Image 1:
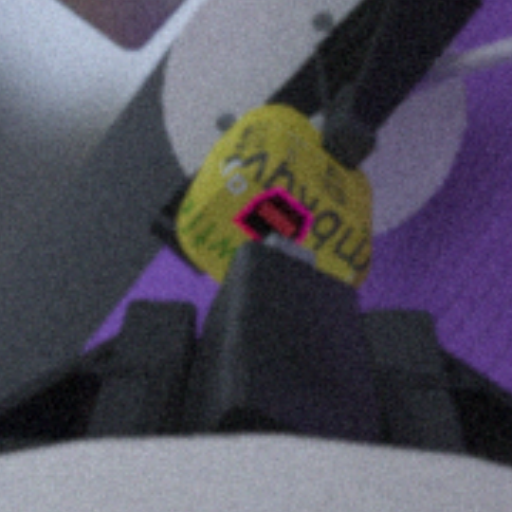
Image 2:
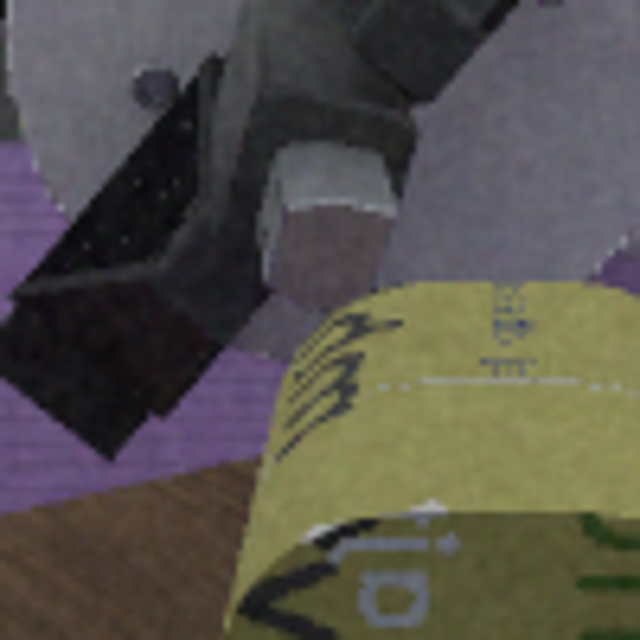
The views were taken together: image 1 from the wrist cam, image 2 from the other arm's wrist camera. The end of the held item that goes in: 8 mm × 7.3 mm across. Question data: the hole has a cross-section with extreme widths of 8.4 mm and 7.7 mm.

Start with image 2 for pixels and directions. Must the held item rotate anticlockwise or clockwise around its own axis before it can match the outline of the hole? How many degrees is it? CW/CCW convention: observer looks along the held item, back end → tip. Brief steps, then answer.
Across its tip, its midline runs from (275, 245) to (382, 268)
Matched to the hole, that would run from (273, 260) to (384, 253)
So it's rolled about 16° anticlockwise
Answer: Clockwise, 16°
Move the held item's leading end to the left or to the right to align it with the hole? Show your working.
Tip at (329, 257), hole at (425, 476)
Gap along the axis ≈ 26.9 mm
Pushed straight in, it lands at (288, 448)
Its miss has a component of 139.8 px to the left
Scale that way ≈ 18.8 px/mm
Offset = 139.8 / 18.8 = 7.4 mm
Answer: Right
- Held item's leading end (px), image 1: (281, 267)
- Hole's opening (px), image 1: (276, 221)
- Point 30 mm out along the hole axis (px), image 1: (248, 327)
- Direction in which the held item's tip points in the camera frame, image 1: [0.03, -0.09, 1.00]
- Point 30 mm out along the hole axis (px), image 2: (440, 262)
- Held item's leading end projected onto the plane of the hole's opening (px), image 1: (300, 182)
